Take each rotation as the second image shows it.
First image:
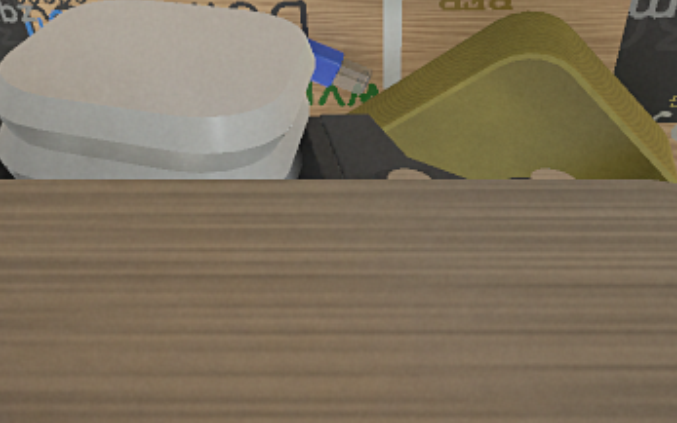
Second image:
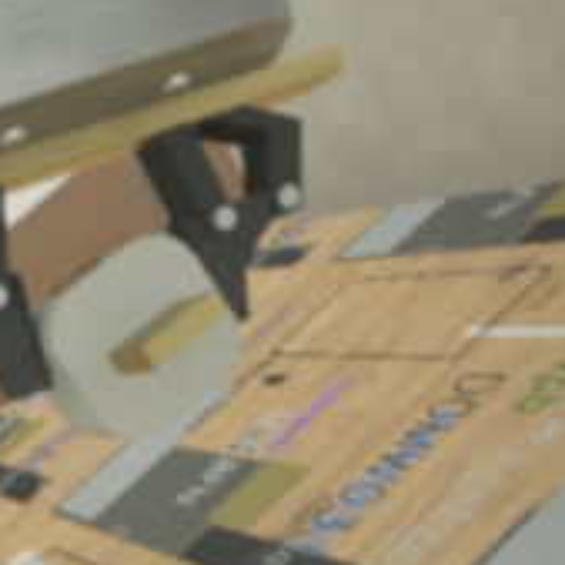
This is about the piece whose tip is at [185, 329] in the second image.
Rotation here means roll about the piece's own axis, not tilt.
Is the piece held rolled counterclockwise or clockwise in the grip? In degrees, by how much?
18.5° counterclockwise
